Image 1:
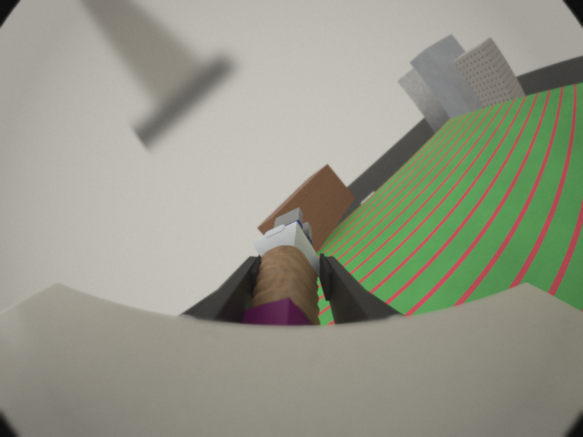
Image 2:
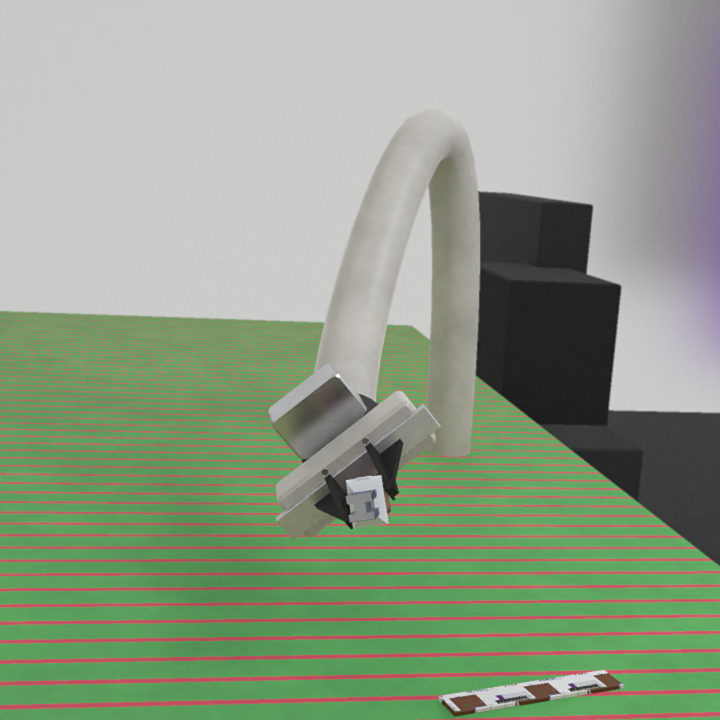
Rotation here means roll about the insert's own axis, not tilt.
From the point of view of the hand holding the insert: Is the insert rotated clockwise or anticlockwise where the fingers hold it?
Anticlockwise
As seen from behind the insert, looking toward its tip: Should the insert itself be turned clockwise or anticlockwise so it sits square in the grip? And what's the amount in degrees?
Clockwise, 29°
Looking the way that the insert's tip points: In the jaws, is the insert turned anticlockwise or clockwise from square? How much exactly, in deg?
Anticlockwise, 29°
